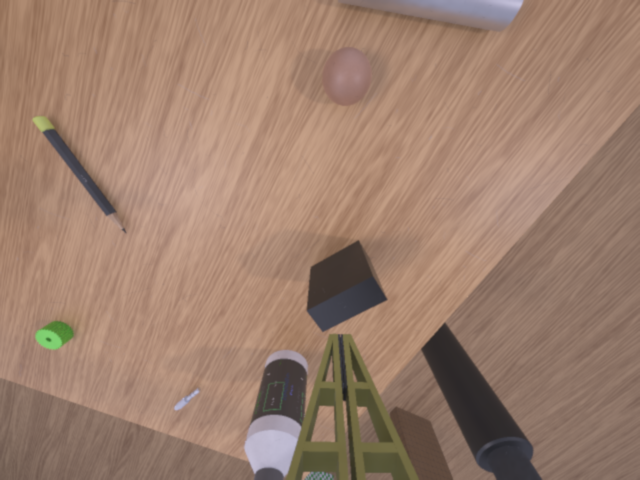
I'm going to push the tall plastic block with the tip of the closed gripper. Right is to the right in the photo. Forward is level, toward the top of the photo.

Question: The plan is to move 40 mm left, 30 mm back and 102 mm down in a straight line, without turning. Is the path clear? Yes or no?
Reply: Yes
